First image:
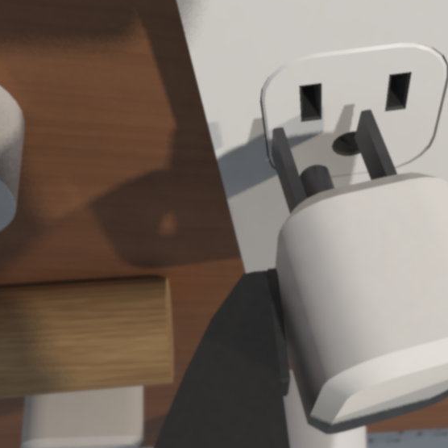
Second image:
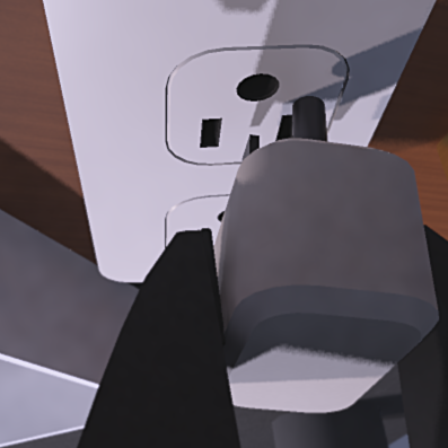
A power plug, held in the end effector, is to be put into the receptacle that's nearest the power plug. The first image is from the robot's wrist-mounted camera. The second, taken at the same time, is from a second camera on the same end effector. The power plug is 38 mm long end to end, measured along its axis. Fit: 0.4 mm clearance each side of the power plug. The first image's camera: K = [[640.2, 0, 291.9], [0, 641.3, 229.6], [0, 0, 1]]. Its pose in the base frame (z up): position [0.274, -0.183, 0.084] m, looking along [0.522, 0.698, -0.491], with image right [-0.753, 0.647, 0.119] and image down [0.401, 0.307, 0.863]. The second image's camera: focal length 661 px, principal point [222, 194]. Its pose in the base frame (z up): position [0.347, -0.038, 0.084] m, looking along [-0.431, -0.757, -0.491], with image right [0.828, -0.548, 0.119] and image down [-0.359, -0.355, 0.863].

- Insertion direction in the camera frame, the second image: [-0.12, -0.86, 0.49]
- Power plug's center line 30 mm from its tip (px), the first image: [383, 339]
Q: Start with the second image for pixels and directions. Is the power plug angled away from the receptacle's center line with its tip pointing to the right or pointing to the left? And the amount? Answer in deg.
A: Right, 7°
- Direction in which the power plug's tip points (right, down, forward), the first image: [-0.27, -0.87, 0.41]
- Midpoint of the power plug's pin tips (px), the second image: [297, 130]
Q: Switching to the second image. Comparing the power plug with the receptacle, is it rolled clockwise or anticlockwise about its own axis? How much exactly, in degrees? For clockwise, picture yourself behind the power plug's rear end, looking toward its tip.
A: Clockwise, 5°
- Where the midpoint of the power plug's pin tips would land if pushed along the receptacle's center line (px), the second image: [293, 107]
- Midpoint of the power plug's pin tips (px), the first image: [316, 150]
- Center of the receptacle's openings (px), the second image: [253, 112]
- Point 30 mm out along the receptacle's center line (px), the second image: [285, 292]
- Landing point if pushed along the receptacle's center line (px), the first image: [312, 127]
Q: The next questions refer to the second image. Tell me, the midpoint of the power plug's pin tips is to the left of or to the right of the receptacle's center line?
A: Right
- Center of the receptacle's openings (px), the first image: [353, 120]
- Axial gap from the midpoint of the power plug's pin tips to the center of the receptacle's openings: 4 mm
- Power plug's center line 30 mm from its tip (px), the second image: [306, 311]
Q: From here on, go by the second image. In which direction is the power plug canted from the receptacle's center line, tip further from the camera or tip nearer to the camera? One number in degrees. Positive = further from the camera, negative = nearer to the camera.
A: +7
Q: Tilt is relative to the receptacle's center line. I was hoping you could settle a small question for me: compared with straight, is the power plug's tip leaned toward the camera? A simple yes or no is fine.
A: No
